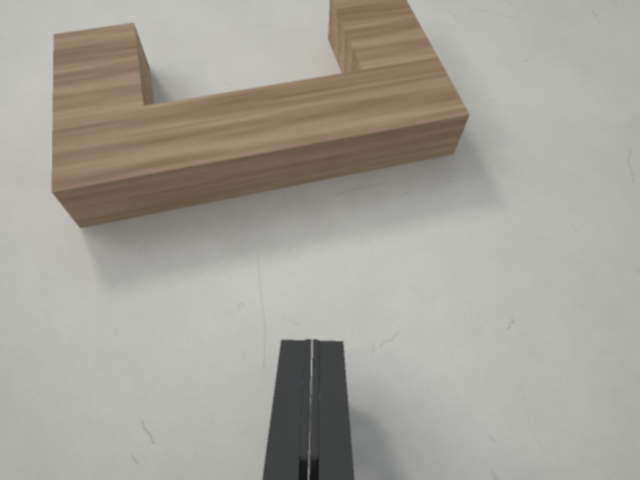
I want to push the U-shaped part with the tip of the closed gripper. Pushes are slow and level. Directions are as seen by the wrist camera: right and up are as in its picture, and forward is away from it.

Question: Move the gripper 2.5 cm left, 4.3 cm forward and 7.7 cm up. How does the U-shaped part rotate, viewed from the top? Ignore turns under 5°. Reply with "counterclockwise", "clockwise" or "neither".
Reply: clockwise
